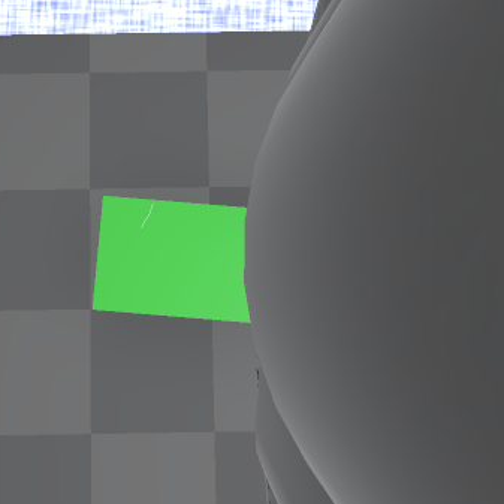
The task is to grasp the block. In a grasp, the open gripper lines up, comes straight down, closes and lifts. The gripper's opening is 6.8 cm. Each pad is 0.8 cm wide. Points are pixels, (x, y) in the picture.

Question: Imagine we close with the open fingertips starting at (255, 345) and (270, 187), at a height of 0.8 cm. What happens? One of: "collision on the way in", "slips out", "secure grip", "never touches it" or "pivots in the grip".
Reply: secure grip
